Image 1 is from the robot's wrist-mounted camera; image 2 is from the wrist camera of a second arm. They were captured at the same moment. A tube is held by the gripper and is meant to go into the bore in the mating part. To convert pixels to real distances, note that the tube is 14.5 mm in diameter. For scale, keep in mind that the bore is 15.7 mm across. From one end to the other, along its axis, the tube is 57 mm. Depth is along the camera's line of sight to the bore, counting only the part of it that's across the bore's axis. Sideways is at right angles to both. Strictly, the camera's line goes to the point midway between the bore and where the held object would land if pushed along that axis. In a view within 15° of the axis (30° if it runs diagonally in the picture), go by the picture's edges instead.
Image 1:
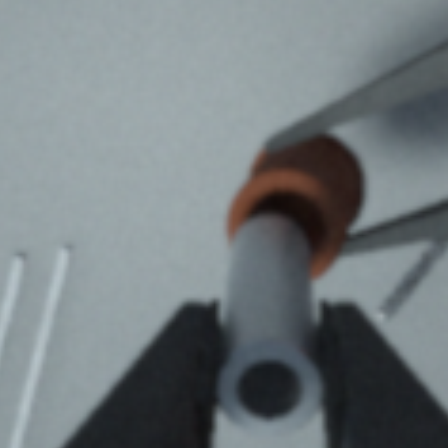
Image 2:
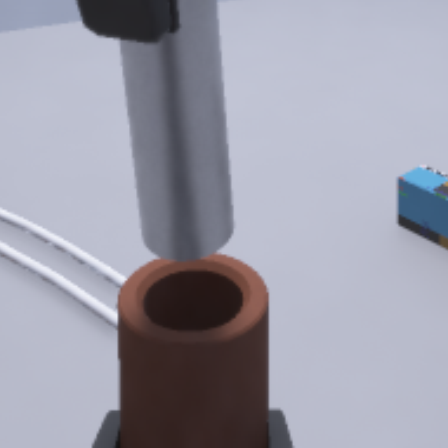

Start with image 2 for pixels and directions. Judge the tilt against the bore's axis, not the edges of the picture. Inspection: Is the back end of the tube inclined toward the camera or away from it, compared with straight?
The back end is inclined 9° toward the camera.
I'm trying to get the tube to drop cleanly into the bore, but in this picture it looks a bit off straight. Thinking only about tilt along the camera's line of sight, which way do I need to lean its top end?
Away from the camera
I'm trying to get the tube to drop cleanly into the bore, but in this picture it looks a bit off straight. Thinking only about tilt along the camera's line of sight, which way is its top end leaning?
Toward the camera
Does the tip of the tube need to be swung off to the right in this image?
No.
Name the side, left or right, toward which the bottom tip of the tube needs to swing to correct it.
left
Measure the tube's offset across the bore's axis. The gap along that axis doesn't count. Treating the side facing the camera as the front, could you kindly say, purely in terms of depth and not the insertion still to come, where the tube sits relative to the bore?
Behind it
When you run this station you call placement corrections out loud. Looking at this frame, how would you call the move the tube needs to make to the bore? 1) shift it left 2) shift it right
2
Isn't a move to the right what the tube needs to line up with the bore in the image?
Yes
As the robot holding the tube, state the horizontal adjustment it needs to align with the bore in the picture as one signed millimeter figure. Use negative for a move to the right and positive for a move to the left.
-1 mm
